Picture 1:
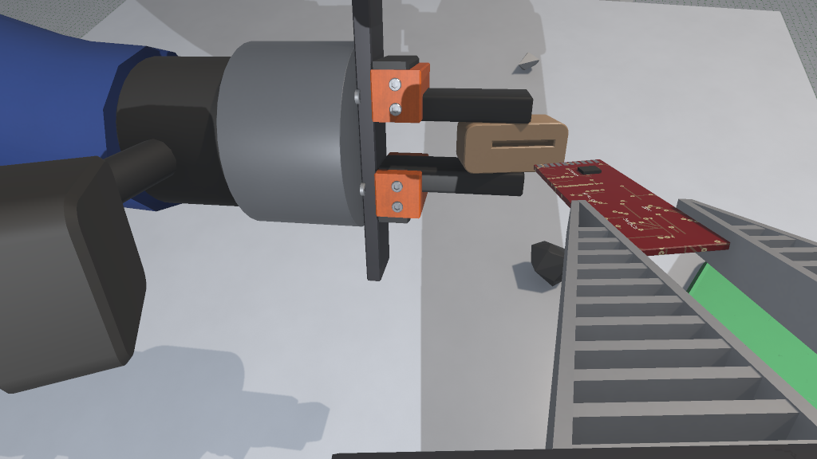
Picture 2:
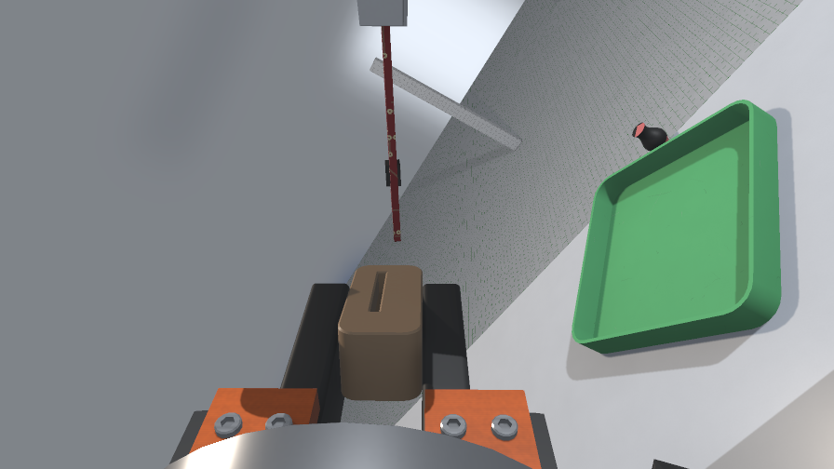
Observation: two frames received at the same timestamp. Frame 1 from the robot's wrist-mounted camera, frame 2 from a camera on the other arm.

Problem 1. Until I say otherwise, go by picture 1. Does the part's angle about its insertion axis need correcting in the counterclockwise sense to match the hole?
No.

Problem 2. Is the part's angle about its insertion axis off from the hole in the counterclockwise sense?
Yes.

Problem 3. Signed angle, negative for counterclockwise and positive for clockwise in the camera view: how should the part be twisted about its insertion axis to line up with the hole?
5°

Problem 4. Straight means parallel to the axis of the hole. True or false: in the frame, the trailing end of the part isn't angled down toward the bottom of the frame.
True

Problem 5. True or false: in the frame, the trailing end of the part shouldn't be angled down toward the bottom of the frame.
False

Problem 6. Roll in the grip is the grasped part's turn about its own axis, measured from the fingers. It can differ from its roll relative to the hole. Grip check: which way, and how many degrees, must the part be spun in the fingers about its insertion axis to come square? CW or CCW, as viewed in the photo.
CW 5°

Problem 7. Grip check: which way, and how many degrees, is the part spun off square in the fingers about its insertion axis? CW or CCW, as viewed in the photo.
CCW 5°

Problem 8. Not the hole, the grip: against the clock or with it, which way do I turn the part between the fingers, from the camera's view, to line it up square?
with

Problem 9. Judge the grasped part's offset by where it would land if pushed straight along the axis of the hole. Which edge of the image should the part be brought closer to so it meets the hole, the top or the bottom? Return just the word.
top

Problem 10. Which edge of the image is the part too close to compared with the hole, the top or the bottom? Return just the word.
bottom

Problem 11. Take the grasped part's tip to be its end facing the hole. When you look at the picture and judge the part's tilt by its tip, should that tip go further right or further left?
The tip should go further left.

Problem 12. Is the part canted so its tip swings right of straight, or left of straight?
Right

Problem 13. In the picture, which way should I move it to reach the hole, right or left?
left

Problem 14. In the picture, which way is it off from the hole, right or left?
right
